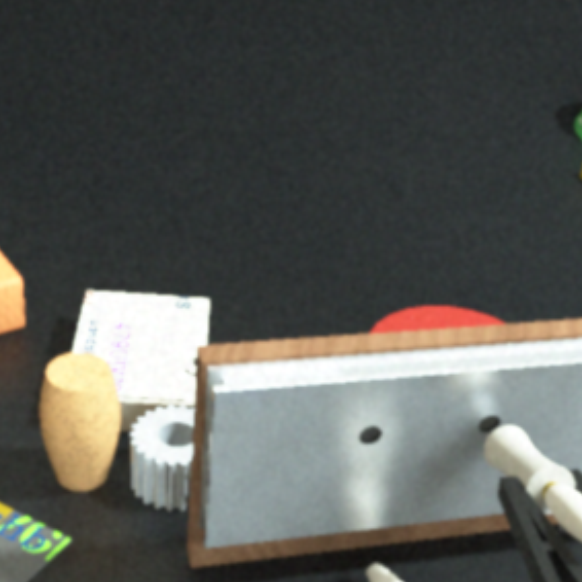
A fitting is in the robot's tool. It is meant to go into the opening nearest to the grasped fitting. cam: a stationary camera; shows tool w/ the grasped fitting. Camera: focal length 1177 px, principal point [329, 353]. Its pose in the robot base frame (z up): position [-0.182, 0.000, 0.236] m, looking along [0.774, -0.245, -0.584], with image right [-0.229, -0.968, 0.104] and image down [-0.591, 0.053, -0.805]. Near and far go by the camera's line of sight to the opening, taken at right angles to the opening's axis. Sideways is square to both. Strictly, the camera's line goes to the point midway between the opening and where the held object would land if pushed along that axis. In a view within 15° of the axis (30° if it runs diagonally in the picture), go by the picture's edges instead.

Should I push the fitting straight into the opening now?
Not yet. Swing the fitting's rear end 8° to the left and 20° further from the camera, pivoting on its tip. Shift the fitting 1.2 mm nearer to the camera. Then slide it straight in.
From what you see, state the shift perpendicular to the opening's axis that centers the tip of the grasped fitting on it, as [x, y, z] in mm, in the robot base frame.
[0.0, 0.3, 1.2]
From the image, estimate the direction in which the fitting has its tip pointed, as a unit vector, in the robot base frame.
[0.93, -0.04, -0.36]
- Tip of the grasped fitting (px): [495, 438]
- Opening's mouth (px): [489, 424]
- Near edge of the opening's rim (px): [485, 417]
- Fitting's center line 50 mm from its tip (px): [576, 515]
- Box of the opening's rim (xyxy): [479, 415, 499, 432]
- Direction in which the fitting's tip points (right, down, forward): [-0.21, -0.26, 0.94]
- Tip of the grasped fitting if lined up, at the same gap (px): [495, 434]
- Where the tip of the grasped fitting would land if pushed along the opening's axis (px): [489, 427]
